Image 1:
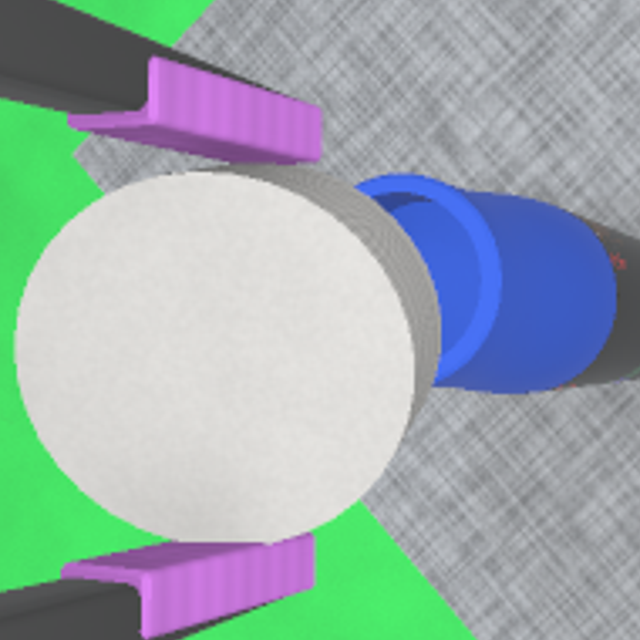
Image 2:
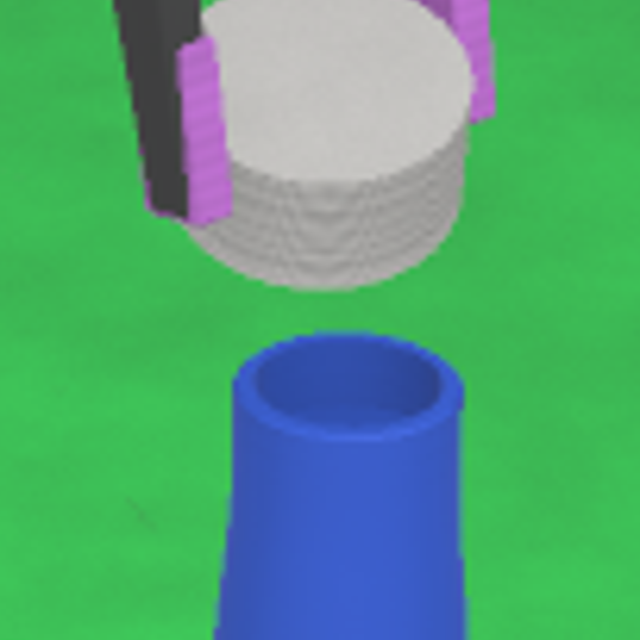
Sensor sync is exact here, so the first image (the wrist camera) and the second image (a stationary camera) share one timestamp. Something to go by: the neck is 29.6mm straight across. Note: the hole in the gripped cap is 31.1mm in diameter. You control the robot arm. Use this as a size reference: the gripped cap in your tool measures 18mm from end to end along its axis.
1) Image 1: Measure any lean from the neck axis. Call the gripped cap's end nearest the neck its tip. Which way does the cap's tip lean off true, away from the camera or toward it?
Away

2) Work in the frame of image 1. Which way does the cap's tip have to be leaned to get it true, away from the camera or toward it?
Toward

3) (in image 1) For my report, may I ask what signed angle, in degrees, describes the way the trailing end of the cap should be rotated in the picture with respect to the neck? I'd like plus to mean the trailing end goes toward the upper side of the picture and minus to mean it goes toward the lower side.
+11°

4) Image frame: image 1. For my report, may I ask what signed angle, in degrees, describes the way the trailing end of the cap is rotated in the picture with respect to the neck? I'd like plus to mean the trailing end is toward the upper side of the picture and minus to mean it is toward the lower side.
-11°

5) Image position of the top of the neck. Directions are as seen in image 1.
(396, 281)

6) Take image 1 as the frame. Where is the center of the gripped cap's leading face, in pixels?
(274, 328)

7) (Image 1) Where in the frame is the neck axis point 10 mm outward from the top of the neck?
(361, 276)

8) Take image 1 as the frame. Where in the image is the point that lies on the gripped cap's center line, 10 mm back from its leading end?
(245, 347)

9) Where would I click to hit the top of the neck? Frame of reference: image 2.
(348, 382)

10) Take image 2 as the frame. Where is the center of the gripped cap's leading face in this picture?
(315, 185)

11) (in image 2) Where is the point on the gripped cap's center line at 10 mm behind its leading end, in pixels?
(319, 126)

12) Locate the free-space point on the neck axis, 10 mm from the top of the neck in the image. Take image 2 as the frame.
(350, 312)

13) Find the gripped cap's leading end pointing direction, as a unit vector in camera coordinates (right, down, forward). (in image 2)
[-0.05, 0.58, 0.81]

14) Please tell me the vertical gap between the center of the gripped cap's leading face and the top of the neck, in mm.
29.9

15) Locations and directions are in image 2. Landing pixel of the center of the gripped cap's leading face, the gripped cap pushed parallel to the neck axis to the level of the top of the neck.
(310, 399)

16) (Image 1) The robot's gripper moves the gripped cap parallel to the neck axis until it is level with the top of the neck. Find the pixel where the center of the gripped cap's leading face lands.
(397, 331)

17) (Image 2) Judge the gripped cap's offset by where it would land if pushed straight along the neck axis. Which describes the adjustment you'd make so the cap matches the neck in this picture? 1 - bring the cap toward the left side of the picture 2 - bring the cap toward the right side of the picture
2

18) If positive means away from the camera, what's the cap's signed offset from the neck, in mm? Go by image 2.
-4.9 mm
